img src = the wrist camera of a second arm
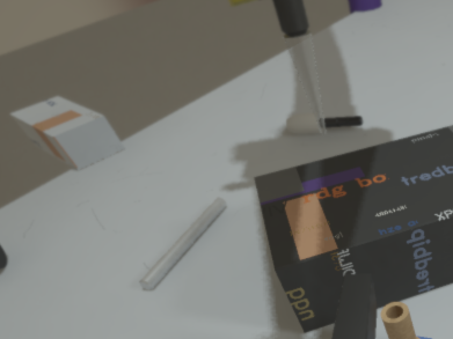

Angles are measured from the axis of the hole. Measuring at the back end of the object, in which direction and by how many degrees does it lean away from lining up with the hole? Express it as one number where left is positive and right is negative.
-4°
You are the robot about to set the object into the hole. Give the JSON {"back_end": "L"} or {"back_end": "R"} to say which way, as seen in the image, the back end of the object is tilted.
{"back_end": "R"}
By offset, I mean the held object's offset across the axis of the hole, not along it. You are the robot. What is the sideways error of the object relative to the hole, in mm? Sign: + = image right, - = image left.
-4 mm
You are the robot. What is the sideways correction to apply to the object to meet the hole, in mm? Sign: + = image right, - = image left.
+4 mm
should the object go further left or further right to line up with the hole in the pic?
further right
